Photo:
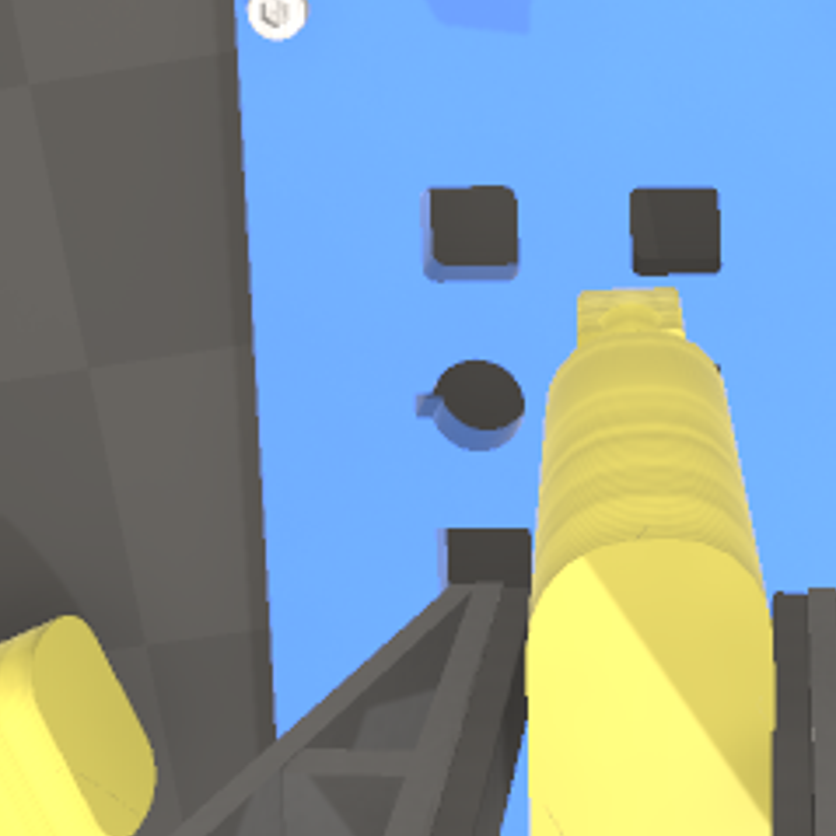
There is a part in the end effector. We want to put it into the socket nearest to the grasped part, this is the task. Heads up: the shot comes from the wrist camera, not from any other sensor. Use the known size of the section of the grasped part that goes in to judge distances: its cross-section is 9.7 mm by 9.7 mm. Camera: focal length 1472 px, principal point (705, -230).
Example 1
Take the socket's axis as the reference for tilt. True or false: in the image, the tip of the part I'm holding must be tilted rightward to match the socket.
True

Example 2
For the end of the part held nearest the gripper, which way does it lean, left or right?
right

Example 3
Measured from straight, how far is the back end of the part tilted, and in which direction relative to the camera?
5°, toward the camera

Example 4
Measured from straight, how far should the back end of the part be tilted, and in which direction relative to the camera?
5°, away from the camera

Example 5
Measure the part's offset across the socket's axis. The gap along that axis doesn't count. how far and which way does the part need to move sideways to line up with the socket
2.6 mm right
